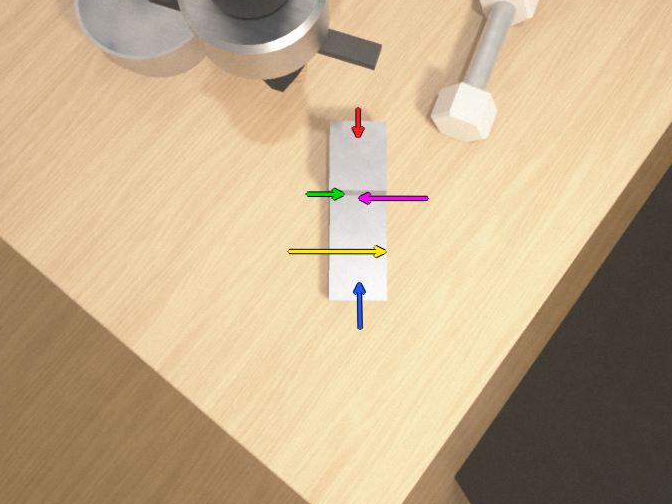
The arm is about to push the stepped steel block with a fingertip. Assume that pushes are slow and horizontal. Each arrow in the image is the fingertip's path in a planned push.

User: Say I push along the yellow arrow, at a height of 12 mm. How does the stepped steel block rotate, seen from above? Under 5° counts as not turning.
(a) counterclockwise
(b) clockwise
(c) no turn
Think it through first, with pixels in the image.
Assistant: The push goes from (289, 251) to (383, 251).
In the image, it goes mostly right.
The center of mass is at (357, 196).
The push's line passes below the center of mass.
Pushing right, below the center of mass, turns it counterclockwise.
Answer: a
